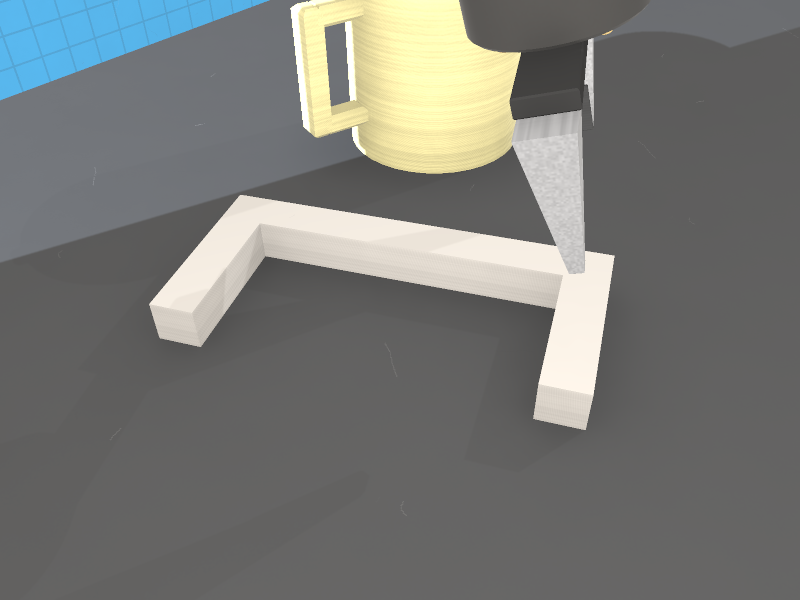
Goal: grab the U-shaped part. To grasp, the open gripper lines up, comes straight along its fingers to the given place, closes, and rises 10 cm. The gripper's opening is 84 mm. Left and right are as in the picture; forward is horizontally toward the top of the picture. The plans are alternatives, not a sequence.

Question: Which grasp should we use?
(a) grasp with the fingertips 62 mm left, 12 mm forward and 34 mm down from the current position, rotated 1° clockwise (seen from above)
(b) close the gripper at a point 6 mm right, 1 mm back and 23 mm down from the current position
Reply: (a)

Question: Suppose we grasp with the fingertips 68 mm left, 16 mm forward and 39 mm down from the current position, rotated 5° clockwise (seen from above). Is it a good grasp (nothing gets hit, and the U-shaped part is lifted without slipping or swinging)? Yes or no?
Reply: Yes

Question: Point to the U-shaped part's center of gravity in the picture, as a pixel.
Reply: [399, 275]

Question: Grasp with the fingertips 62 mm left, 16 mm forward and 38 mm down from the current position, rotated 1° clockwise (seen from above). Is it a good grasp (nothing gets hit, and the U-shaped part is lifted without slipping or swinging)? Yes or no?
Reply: Yes

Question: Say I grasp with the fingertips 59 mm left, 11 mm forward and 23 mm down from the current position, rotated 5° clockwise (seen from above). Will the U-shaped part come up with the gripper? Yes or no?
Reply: No

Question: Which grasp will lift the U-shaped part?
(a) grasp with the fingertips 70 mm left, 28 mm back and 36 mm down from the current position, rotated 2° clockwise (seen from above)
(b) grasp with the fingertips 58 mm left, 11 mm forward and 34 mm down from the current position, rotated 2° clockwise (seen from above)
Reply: (b)

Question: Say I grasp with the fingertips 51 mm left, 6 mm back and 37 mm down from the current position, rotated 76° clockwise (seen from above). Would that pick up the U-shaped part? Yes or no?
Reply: No

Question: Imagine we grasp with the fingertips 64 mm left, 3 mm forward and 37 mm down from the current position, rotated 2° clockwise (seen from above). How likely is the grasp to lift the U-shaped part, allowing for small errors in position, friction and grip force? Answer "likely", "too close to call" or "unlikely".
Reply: likely
